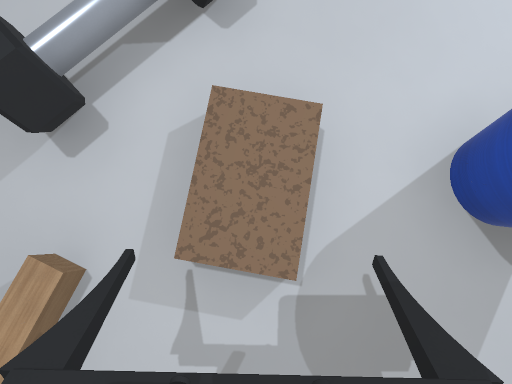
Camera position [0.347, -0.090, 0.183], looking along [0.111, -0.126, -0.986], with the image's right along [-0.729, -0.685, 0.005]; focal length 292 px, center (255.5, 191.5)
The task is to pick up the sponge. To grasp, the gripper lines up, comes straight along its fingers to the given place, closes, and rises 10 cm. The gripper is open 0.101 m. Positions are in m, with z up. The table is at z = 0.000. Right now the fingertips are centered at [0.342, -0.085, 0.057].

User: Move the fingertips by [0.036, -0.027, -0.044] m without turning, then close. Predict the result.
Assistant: It's held firmly, and lifts cleanly.

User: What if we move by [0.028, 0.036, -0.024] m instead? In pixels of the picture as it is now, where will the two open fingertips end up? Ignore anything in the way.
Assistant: [61, 266] and [264, 271]

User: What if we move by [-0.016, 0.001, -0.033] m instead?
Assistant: [178, 274] and [369, 278]
